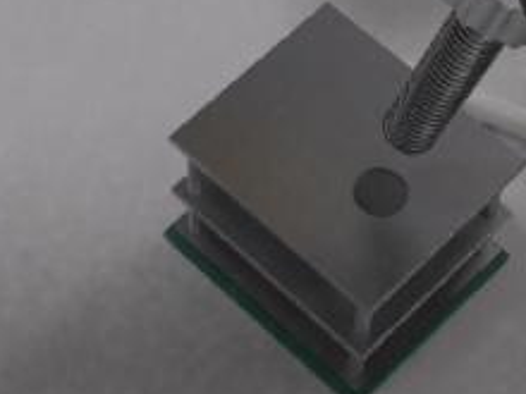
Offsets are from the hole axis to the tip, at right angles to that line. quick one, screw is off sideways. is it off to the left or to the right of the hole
to the right

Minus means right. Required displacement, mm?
5 mm

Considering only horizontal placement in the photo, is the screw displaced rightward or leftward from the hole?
It's displaced rightward.

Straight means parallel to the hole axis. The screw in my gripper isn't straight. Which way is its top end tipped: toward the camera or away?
Toward the camera.

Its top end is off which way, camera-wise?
Toward the camera.

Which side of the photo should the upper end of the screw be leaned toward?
The left.

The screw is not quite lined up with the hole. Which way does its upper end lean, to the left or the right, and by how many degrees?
To the right, 12.0°

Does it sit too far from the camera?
Yes.
